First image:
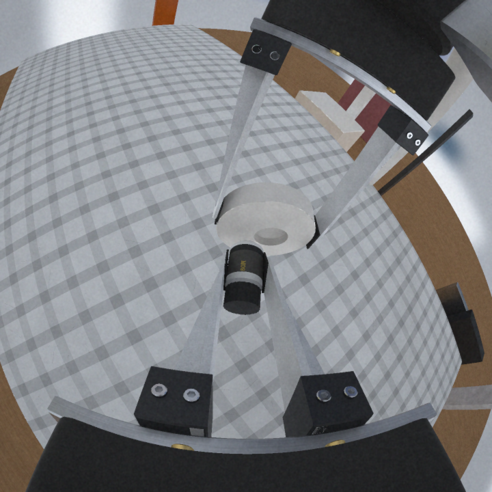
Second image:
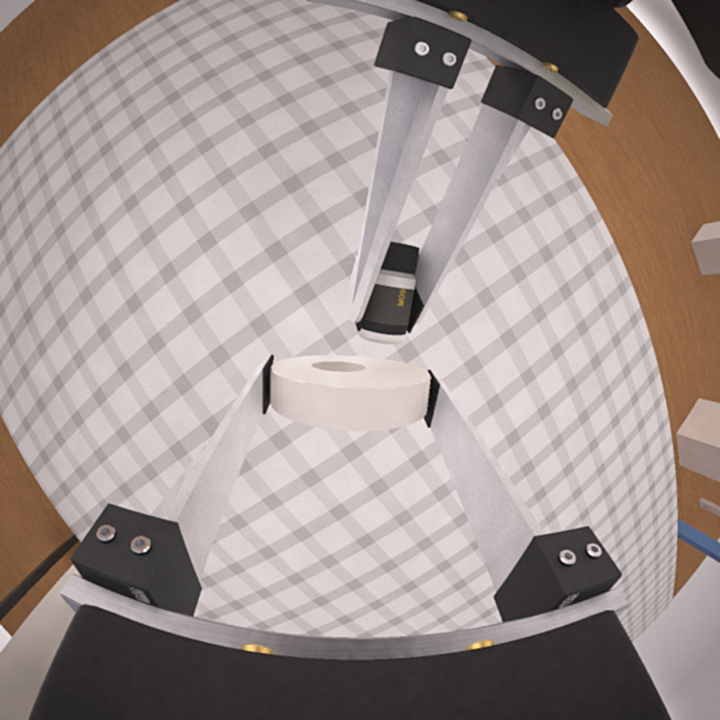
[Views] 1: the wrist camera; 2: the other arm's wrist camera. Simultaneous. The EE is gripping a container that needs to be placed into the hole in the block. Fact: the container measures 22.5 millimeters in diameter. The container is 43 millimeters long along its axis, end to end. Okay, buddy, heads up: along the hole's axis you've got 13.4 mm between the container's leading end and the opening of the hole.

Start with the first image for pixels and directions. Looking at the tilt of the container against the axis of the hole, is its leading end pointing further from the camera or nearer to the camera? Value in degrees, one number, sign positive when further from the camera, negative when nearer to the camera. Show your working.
If it were straight, the container would be seen about 62° from end-on
It's seen about 53° from end-on
Its tail end leans 62 - 53 = 9° nearer to the camera, so its leading end points further from the camera
So: 9
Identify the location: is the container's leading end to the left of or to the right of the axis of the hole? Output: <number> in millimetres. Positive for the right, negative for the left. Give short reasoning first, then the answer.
Leading end at (247, 248), hole at (271, 237)
Gap along the axis ≈ 13.4 mm
Pushed straight in, it lands at (247, 232)
Its miss has a component of 23.3 px to the left
Scale that way ≈ 1.39 px/mm
Offset = 23.3 / 1.39 = 16.8 mm
So: -16.8
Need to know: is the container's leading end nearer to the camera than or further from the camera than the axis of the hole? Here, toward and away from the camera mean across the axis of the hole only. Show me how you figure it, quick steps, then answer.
The first image: leading end at (247, 248), hole at (271, 237)
The second image: leading end at (379, 338), hole at (338, 366)
Let g be the gap along the axis, d the offset away from the first image's camera, and s the offset to the right in the first image
s ≈ -16.7 mm
In the first image it looks 7.7 mm out along the axis: 0.86 g + 0.52 d + 0.03 s = 7.7
In the second image it looks 13.3 mm out along the axis: 0.98 g + 0.17 d - 0.07 s = 13.3
Solving: g = 13.5 mm, d = -6.6 mm
So: nearer
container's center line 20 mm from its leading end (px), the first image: (244, 274)
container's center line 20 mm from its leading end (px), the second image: (387, 295)
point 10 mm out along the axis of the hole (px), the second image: (339, 344)
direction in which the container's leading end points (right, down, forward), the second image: [-0.15, 0.95, 0.29]
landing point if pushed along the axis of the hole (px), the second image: (377, 367)
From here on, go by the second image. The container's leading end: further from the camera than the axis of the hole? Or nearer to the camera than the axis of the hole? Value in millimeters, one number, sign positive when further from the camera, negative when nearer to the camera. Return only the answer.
1.5
